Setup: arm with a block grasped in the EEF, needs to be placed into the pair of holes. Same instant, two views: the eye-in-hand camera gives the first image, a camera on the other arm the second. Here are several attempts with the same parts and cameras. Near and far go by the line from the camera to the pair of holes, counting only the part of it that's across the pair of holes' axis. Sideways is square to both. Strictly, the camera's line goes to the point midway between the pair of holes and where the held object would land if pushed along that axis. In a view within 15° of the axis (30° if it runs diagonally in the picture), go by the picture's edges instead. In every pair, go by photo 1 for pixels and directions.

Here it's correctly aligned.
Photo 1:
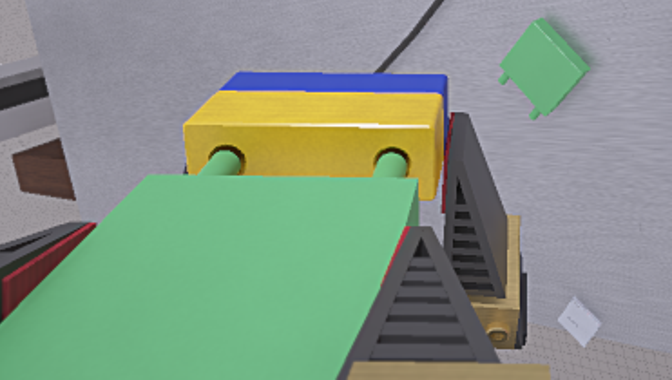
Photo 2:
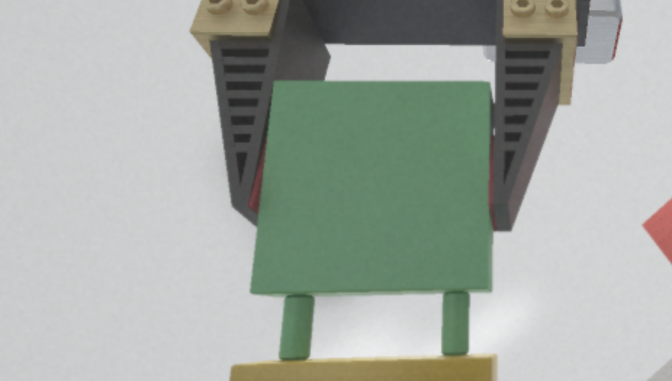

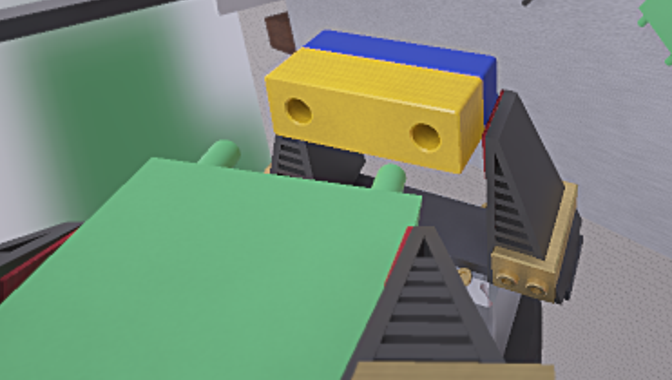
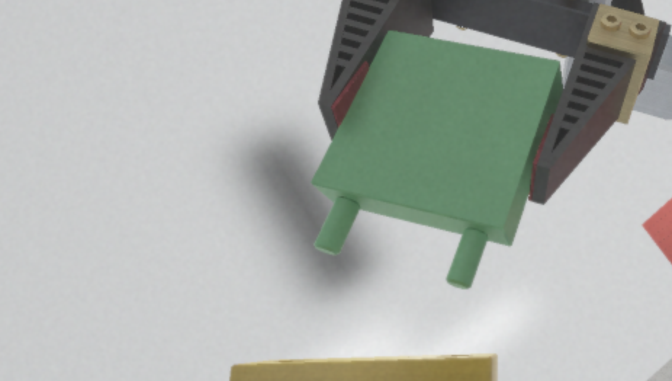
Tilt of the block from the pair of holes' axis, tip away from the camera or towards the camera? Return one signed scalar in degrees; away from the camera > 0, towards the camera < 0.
17
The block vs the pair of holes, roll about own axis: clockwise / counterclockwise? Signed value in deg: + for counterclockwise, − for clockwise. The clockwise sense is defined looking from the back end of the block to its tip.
-8
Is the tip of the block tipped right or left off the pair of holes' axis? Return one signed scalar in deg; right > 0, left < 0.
-8
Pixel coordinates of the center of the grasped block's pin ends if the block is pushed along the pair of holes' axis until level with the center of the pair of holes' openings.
(360, 108)

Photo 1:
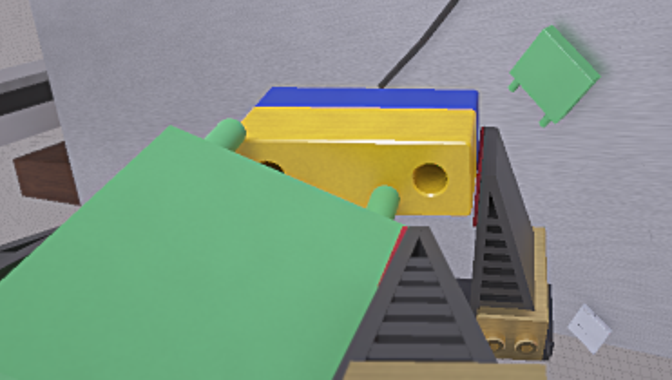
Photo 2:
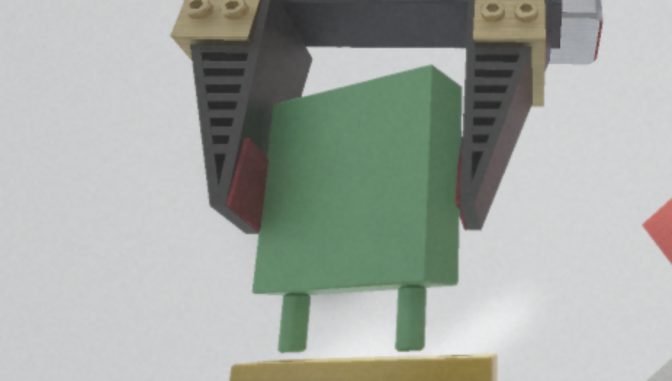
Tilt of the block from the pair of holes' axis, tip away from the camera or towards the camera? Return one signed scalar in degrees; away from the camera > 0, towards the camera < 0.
0
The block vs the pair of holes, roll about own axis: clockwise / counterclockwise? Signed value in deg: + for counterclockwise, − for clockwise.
-26
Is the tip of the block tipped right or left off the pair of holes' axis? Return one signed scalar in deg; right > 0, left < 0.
0
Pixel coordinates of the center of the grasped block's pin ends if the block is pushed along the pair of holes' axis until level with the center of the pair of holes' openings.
(312, 160)

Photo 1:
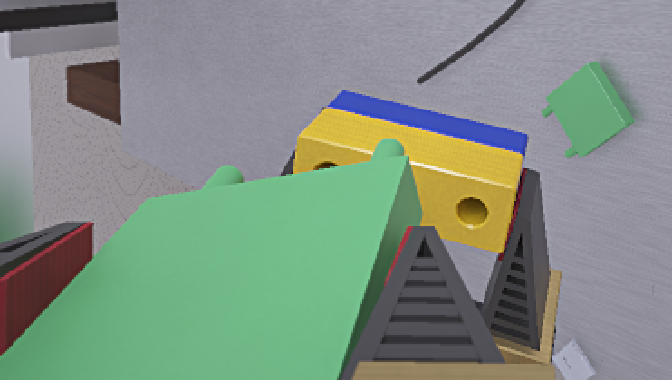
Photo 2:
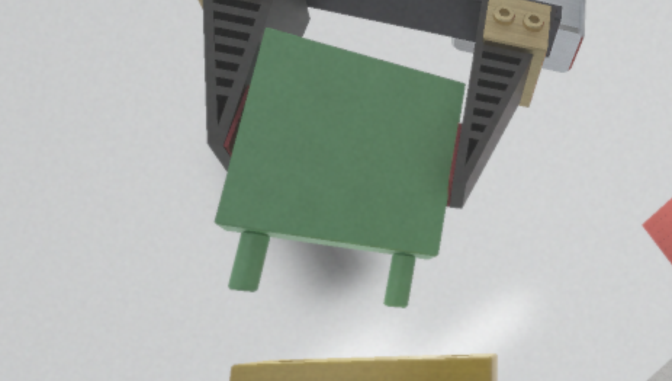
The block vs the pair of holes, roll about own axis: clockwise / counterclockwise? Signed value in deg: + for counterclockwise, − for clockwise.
21
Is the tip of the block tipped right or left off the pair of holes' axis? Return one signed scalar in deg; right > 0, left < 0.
-7
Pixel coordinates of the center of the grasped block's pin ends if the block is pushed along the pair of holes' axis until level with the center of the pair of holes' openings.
(336, 132)

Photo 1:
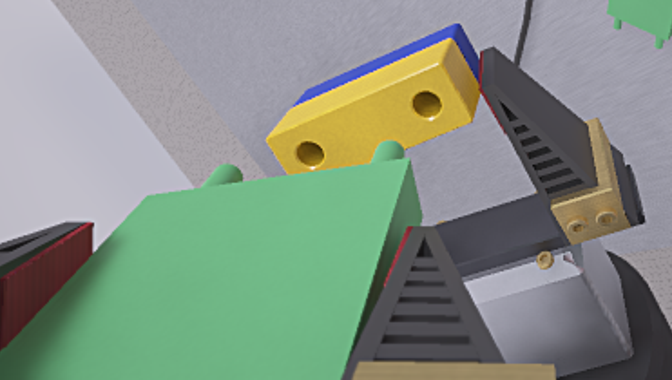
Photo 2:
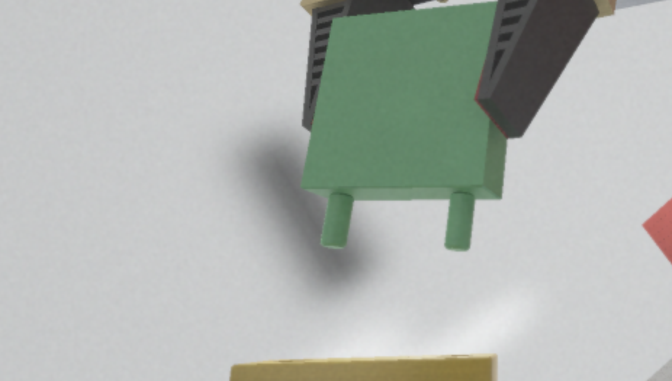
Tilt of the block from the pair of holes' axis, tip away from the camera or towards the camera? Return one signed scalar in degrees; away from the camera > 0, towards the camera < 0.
4
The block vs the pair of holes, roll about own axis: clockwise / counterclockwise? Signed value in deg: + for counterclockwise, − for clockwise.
-17
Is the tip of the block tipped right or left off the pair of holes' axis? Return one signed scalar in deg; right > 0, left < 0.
-2
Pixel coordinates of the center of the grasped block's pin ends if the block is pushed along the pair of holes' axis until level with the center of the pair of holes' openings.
(350, 102)
